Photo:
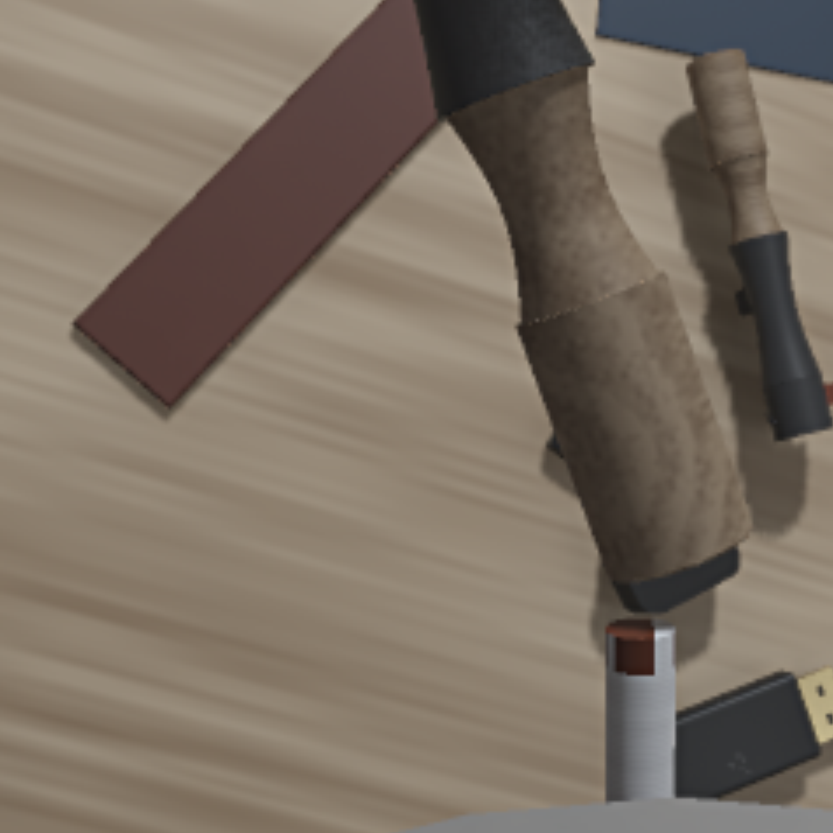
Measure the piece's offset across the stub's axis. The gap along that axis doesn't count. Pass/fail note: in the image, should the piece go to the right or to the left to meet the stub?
To the left
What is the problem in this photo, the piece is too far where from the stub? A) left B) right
B
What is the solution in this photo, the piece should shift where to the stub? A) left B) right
A
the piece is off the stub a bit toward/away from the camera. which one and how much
away, 4 mm
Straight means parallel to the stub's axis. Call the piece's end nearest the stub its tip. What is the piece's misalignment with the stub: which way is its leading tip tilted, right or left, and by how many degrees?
Right, 20 degrees
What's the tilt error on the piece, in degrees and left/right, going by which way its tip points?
20° right
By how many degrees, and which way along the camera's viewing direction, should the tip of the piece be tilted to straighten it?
3° away from the camera
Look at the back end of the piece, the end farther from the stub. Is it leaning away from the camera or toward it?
Away
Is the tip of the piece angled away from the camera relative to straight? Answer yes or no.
no
